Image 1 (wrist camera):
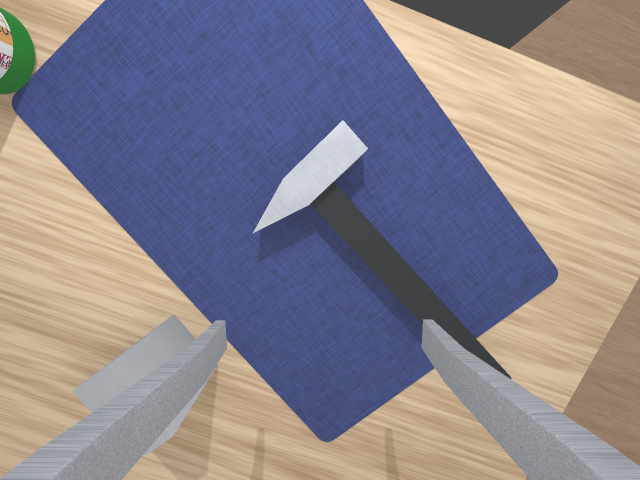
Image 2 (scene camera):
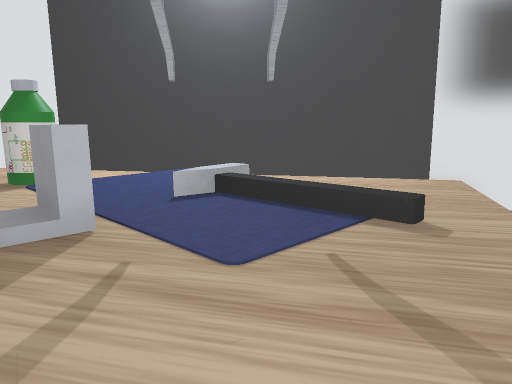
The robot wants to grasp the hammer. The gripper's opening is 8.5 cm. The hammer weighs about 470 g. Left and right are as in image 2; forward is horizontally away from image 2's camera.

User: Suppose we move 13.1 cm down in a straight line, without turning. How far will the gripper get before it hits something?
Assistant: About 9.4 cm
